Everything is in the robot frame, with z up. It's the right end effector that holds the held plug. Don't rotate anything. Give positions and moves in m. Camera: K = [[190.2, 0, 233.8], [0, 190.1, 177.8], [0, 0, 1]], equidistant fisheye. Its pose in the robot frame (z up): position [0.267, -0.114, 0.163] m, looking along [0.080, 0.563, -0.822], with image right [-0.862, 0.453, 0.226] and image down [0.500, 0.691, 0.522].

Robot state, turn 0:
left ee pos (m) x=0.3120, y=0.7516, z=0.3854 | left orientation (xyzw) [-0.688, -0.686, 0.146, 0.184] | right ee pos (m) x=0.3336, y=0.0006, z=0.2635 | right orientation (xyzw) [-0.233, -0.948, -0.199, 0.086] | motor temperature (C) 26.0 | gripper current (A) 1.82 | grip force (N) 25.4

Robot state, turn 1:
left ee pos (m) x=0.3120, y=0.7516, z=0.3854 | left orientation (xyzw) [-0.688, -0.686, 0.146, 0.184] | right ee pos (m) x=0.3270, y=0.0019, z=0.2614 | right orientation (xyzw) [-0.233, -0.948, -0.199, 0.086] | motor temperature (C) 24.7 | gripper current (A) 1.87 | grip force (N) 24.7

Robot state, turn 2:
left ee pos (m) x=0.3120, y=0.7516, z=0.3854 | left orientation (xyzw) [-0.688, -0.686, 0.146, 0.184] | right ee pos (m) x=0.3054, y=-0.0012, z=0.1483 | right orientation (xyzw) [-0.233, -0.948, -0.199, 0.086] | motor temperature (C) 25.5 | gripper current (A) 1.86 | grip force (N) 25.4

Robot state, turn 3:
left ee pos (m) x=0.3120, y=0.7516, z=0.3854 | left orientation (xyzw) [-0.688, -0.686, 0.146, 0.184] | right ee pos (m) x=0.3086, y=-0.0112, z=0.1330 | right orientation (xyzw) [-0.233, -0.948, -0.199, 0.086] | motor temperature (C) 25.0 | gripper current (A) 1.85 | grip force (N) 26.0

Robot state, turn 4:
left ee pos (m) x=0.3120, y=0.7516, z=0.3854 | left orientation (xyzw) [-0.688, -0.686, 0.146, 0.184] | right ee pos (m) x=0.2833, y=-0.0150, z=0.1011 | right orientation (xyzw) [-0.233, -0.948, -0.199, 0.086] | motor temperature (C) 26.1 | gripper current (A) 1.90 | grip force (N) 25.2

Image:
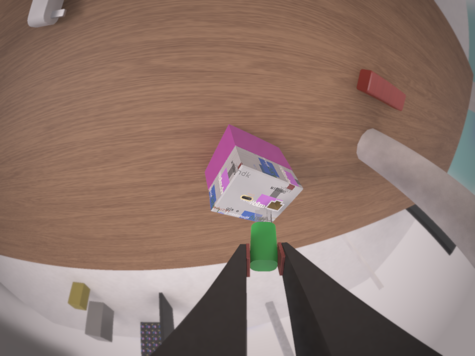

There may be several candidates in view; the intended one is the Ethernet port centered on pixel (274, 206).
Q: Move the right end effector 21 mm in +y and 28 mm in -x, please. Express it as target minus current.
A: x=-0.0280, y=0.0210, z=0.0000
